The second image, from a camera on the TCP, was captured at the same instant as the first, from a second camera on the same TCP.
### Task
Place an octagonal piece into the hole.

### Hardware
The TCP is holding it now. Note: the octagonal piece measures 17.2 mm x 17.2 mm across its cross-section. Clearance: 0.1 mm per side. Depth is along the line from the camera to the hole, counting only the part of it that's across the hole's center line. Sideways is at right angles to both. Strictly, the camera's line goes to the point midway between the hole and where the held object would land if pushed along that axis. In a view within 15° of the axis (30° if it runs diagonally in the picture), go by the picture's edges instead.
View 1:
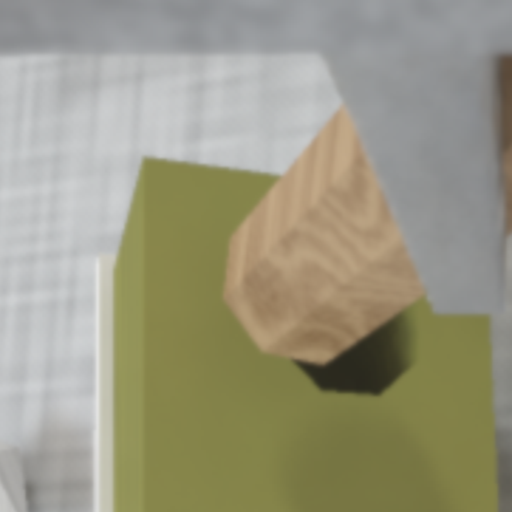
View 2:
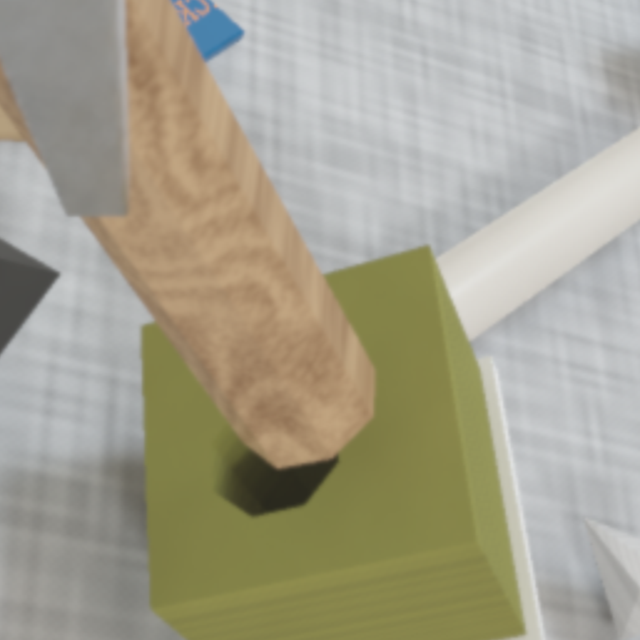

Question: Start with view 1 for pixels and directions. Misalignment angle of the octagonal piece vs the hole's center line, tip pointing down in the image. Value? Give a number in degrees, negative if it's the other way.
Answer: -8
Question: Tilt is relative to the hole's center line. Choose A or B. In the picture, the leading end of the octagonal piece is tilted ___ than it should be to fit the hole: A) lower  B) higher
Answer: B
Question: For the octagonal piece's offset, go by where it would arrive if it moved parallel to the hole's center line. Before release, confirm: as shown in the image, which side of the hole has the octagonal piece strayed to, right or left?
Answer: Left
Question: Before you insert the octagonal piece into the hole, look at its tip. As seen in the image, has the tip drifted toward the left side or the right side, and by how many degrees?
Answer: The left side, 3 degrees
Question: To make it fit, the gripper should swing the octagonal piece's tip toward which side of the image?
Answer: Right
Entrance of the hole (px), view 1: (349, 325)
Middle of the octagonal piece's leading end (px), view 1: (301, 285)
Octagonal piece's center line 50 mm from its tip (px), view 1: (454, 147)
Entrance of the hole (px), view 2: (273, 452)
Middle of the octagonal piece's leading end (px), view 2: (308, 406)
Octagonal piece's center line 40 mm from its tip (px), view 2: (165, 181)
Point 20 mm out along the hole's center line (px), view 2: (217, 378)
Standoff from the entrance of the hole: 9.7 mm
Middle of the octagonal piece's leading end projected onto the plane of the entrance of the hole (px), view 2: (331, 441)
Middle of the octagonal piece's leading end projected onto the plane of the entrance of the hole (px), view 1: (284, 315)
